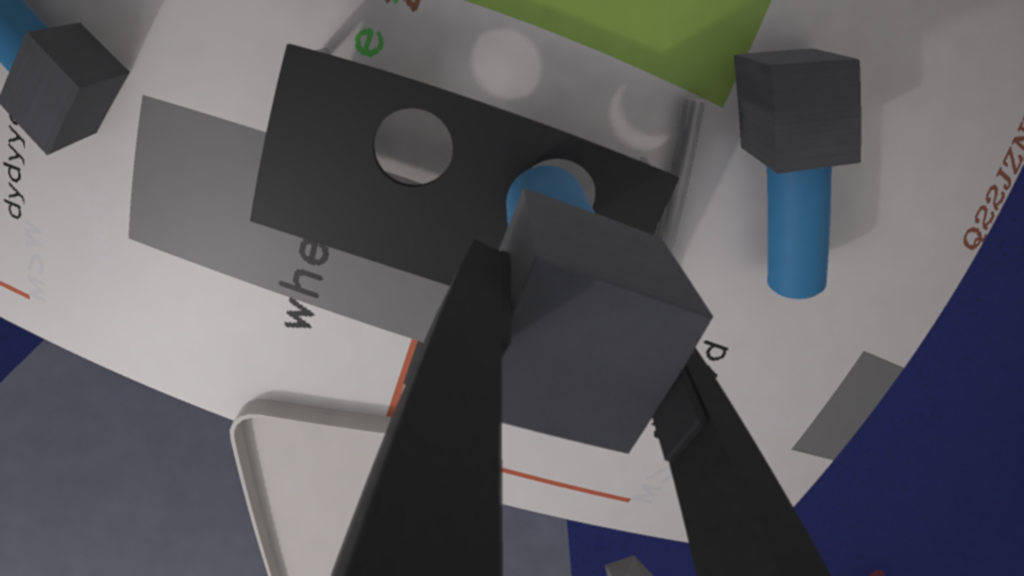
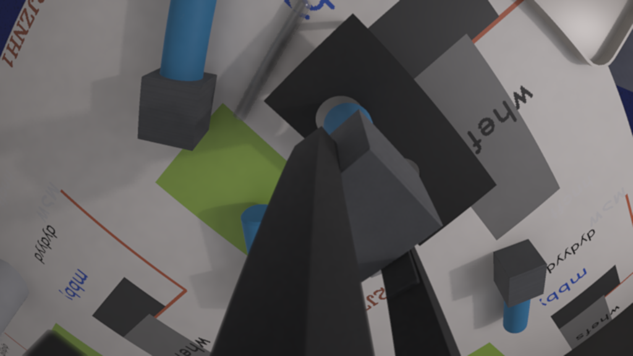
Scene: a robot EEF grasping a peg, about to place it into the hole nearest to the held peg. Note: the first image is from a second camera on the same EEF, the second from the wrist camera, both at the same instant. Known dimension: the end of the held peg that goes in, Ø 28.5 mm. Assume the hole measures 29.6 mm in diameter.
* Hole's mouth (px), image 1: (556, 197)
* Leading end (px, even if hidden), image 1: (545, 201)
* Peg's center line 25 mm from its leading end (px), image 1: (552, 226)
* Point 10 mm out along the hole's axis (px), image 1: (558, 206)
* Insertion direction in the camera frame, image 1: [0.00, -0.46, 0.89]
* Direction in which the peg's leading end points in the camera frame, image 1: [-0.03, -0.46, 0.89]
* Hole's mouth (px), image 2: (340, 119)
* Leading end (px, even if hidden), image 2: (347, 125)
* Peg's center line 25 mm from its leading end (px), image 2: (350, 140)
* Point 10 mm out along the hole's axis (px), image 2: (341, 125)
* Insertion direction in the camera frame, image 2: [0.00, -0.46, 0.89]
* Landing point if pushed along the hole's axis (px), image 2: (347, 122)
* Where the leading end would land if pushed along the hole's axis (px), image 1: (544, 197)
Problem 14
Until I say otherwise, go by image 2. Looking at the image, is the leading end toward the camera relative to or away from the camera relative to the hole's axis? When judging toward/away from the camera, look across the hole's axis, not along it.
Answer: Away
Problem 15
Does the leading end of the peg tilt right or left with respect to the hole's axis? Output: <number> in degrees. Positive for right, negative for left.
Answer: 2
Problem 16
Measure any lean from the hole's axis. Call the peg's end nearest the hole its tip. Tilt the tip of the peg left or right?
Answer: Left
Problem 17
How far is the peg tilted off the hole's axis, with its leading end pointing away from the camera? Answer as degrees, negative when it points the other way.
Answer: 1
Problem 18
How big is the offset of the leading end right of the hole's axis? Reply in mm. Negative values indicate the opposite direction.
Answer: 3.4
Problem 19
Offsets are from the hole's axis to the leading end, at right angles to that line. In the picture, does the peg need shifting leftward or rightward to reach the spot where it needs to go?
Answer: It needs shifting leftward.
